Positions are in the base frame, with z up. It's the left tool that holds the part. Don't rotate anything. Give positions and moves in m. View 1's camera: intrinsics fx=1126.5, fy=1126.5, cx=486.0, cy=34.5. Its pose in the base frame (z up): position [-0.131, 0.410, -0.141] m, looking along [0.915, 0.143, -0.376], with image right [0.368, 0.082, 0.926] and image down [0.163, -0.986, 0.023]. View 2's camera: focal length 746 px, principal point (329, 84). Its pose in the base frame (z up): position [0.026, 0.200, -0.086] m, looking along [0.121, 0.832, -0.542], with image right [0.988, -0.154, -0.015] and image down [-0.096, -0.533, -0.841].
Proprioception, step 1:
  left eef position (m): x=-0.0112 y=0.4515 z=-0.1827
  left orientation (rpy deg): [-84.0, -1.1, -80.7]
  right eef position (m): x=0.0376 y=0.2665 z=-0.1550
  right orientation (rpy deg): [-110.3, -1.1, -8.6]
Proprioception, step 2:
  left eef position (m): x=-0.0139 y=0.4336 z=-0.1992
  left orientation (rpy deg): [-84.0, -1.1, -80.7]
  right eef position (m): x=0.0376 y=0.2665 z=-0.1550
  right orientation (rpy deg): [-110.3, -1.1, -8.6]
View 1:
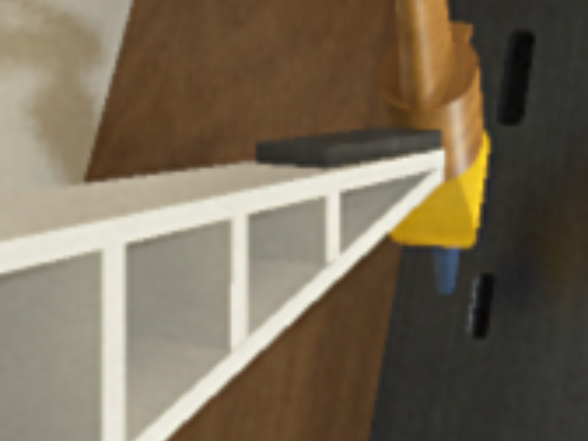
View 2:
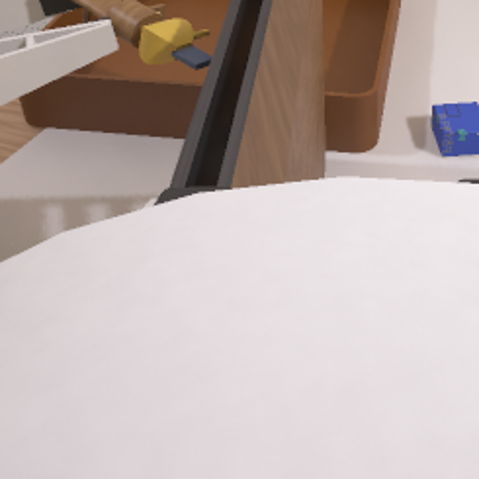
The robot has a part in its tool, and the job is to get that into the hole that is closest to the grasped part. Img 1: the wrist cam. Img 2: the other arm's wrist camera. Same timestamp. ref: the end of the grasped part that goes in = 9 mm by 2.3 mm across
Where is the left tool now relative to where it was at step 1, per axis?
x=-0.0027 y=-0.0179 z=-0.0165
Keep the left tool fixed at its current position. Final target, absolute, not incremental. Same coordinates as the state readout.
x=-0.0139 y=0.4336 z=-0.1992
